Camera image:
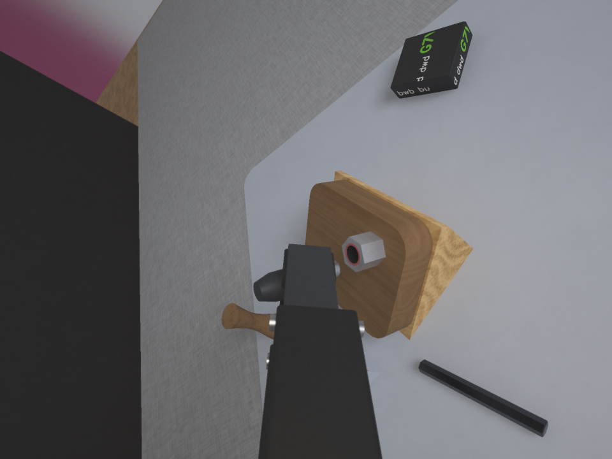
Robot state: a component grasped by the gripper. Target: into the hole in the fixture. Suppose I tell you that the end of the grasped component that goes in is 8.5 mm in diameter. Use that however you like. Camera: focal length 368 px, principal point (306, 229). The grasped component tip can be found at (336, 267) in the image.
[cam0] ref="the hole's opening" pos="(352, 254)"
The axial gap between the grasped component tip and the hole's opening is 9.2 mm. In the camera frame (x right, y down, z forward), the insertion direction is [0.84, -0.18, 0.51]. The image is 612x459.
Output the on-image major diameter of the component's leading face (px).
13 px

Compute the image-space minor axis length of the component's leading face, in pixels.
7 px

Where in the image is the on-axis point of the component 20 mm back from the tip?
(300, 278)

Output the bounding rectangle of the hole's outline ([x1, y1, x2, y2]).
[346, 245, 358, 263]

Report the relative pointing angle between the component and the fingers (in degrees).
58°

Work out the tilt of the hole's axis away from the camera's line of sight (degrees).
53°

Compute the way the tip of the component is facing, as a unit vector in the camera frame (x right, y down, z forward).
[0.84, -0.19, 0.51]

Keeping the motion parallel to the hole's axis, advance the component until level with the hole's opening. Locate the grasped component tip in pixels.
(351, 263)

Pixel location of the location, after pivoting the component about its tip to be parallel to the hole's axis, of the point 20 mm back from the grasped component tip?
(300, 278)

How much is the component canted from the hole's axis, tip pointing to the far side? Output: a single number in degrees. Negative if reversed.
0

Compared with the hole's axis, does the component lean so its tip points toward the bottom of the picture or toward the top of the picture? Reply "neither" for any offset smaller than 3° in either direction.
neither

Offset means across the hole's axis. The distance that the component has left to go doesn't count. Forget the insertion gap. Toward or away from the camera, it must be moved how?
Toward the camera
